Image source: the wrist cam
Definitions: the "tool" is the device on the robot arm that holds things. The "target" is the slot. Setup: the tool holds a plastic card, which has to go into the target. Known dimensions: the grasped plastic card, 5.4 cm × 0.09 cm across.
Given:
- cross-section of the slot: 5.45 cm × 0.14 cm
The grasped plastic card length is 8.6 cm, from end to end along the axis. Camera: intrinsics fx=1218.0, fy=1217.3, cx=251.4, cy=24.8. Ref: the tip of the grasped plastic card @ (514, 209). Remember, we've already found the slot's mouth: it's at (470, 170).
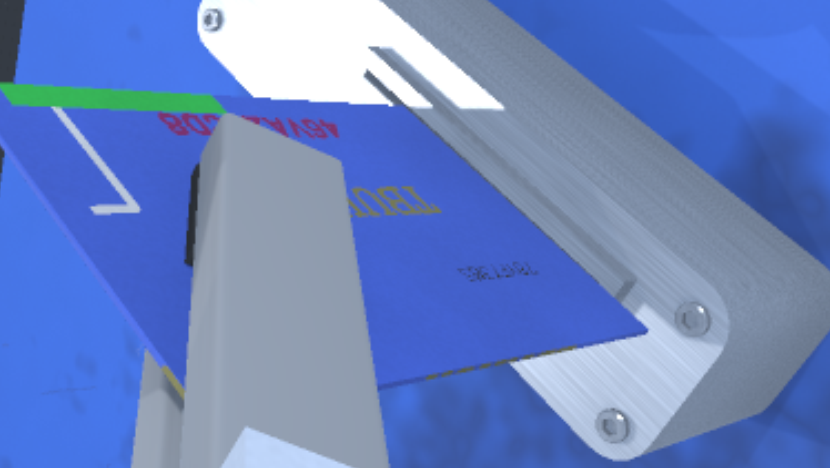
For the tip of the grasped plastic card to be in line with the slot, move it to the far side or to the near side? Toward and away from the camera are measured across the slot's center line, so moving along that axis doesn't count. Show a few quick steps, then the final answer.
Leading end at (514, 209), slot at (470, 170)
Gap along the axis ≈ 0.2 mm
Pushed straight in, it lands at (515, 209)
Its miss has a component of 42.9 px to the near side
Scale that way ≈ 5.39 px/mm
Offset = 42.9 / 5.39 = 8.0 mm
So: far side

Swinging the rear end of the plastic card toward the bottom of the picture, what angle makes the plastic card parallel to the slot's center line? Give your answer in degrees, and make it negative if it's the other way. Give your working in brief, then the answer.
Leading end at (514, 209)
50 mm back along its center line: (296, 220)
If it were straight, that would be at (296, 220)
The difference has a component of 0.0 px toward the top of the picture
At about 8.05 px/mm, that's 0.0 / 8.05 = 0.0 mm
Its rear end leans asin(0.0 / 50) = 0° that way
So: 0
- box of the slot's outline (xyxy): [366, 72, 593, 285]
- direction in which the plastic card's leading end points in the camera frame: [0.70, 0.08, 0.71]
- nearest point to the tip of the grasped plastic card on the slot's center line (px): (469, 170)
